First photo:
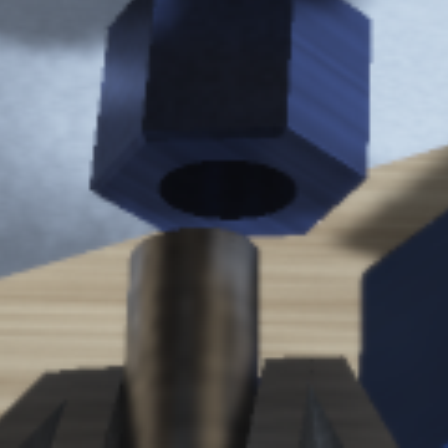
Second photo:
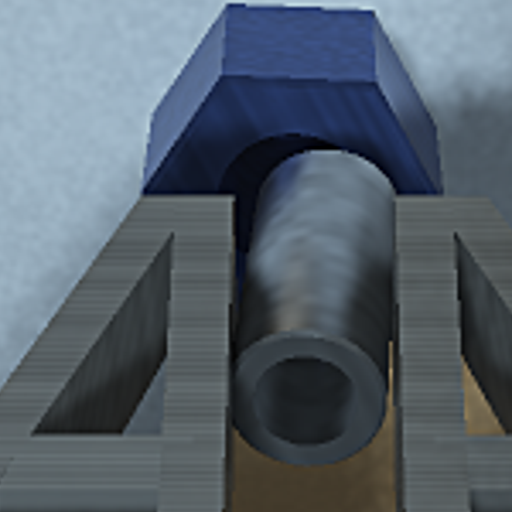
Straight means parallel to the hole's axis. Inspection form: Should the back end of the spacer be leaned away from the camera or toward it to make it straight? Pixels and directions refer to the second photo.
The back end should be leaned 3° toward the camera.
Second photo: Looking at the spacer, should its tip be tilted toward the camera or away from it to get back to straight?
away
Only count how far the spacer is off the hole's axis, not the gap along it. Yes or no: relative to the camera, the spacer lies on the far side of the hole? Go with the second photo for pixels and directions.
No
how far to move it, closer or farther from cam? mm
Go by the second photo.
farther, 1.1 mm
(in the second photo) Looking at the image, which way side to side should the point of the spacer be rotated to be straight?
Left
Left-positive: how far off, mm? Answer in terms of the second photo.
-1.8 mm
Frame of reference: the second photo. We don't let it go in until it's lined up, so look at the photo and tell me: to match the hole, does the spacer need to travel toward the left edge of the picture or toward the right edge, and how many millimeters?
Toward the left edge, 1.8 mm
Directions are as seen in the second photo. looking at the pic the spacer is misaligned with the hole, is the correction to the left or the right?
to the left
